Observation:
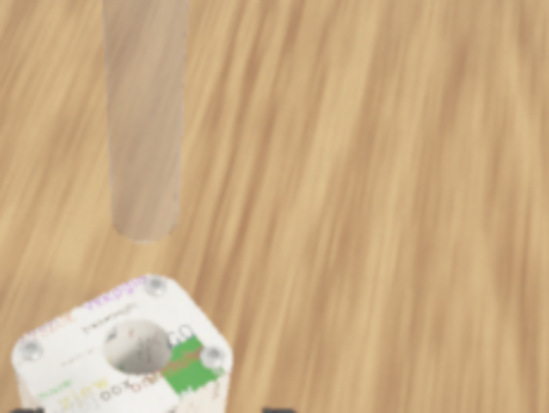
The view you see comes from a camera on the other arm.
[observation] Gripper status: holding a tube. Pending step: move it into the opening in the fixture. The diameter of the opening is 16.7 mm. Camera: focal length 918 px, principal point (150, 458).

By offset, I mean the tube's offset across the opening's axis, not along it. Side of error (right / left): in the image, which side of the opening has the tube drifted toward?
Right
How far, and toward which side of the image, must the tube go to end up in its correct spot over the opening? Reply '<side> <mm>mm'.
left 1.7mm
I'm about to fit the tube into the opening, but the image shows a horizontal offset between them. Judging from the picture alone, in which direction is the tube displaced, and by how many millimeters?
Right, 1.7 mm.
